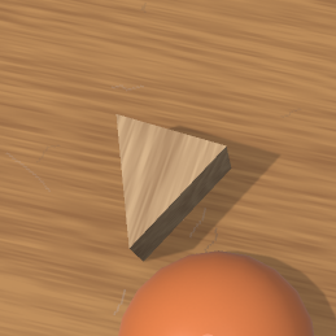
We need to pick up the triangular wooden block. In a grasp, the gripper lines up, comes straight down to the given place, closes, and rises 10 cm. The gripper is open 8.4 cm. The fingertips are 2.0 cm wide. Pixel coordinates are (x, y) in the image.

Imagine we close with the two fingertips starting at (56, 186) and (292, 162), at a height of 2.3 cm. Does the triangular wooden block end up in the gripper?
Yes.
